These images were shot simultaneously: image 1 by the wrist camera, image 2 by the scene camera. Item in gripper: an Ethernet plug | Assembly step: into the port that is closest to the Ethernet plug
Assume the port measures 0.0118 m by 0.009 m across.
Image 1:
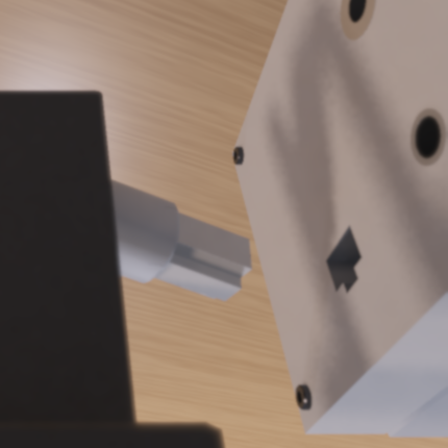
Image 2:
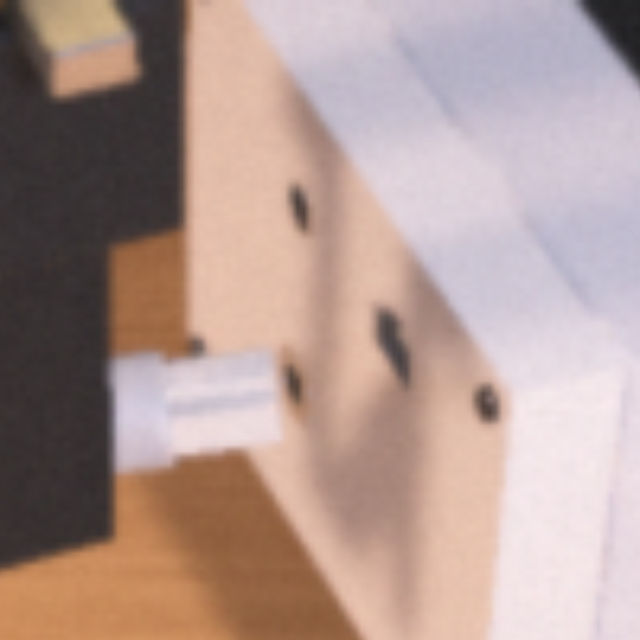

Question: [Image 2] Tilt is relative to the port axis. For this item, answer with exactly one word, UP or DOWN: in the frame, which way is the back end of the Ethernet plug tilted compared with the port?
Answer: UP
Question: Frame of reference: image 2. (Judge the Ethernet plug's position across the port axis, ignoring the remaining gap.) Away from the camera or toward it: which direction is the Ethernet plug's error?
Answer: Toward the camera.
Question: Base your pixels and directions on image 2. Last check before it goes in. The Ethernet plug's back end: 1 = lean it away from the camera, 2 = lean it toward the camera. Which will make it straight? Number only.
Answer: 2
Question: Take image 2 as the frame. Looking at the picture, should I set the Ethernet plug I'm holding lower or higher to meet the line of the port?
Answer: higher
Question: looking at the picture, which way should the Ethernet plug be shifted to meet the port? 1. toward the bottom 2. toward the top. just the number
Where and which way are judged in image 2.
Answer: 2
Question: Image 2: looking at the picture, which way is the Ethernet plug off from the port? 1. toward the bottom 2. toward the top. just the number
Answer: 1
